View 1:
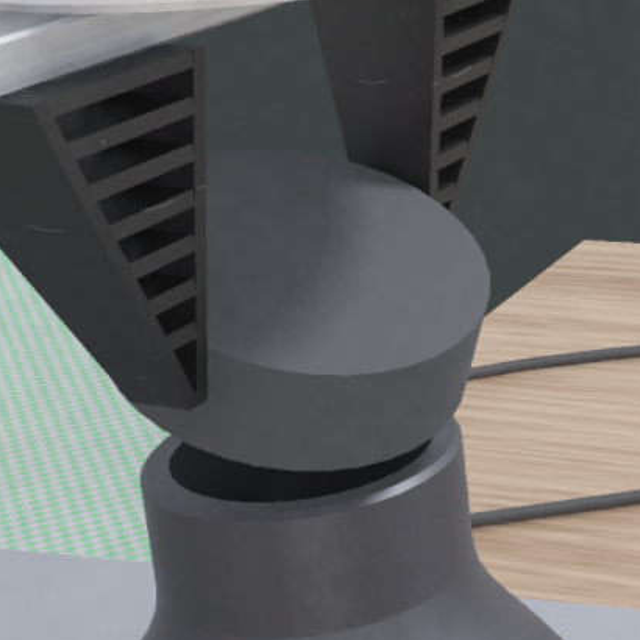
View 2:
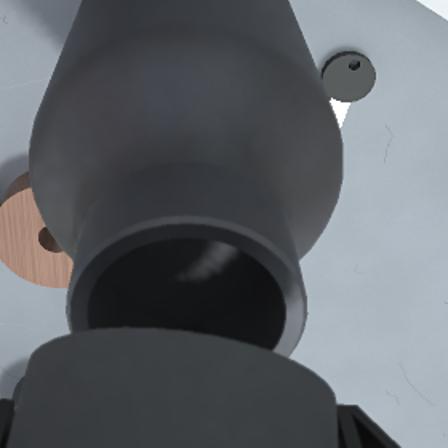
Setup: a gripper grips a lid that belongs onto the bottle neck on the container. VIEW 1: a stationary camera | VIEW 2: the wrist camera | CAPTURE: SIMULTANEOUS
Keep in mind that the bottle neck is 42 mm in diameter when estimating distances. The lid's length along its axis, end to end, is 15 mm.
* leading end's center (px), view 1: (287, 349)
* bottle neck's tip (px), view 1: (302, 445)
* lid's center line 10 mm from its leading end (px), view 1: (299, 287)
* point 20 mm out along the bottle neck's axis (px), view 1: (284, 303)
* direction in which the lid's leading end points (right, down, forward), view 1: [-0.26, 0.82, 0.52]
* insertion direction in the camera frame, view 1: [0.06, 0.96, 0.29]
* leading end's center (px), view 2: (179, 388)
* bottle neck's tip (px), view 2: (186, 317)
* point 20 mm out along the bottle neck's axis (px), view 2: (187, 420)
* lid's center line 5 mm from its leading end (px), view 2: (176, 423)
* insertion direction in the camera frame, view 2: [0.01, -0.42, 0.91]
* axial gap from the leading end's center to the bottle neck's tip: 14.1 mm
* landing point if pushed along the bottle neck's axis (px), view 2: (180, 319)
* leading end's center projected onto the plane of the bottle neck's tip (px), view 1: (299, 449)
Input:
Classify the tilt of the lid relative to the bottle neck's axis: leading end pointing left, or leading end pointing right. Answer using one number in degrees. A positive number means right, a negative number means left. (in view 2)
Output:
6.2
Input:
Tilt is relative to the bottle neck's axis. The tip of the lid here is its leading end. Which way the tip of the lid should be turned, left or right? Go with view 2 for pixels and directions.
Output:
It should be turned to the left.
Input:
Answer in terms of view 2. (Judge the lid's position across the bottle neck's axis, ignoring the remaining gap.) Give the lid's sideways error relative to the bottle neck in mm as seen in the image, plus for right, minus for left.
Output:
-1.1 mm
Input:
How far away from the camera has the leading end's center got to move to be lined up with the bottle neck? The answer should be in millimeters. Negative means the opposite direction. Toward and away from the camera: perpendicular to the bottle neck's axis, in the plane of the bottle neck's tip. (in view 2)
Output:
-0.4
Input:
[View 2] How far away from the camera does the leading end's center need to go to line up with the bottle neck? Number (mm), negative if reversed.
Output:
-0.4
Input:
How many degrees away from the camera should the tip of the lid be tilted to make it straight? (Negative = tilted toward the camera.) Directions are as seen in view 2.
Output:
23.2°
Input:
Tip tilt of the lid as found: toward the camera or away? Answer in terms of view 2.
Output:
As found, the tip is tilted 23.2° toward the camera.
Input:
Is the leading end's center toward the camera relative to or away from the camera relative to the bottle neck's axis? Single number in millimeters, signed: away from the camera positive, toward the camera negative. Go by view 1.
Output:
-1.1
